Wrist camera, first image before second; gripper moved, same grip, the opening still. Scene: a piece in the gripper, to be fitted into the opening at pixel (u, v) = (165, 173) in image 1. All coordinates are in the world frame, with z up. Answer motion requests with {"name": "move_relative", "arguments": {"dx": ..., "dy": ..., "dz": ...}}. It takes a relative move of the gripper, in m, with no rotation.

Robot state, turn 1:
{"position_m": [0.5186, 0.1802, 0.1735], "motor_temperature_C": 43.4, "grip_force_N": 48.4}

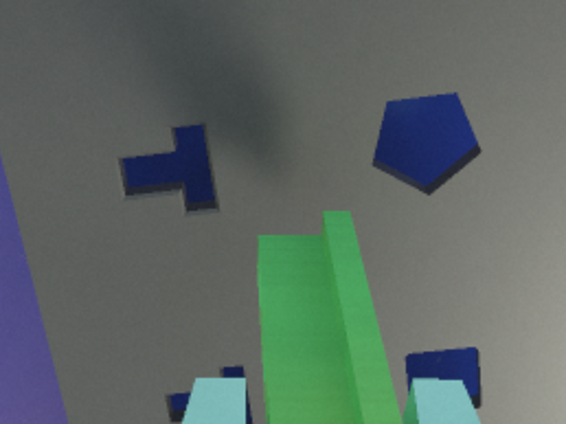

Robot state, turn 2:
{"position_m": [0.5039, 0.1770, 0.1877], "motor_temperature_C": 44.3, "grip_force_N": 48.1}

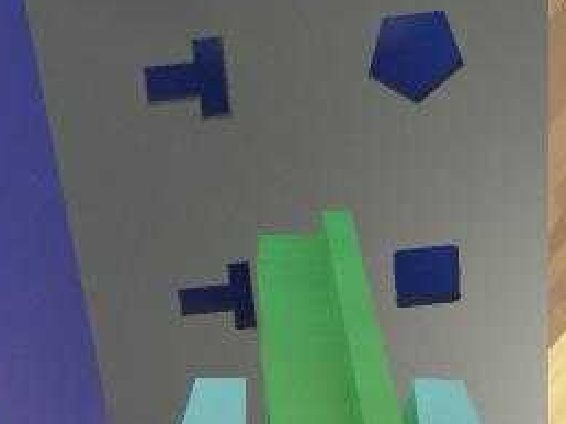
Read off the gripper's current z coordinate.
0.1877
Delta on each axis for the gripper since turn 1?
[-0.0147, -0.0032, 0.0142]
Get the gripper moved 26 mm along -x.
{"name": "move_relative", "arguments": {"dx": -0.0260, "dy": 0.0000, "dz": 0.0000}}
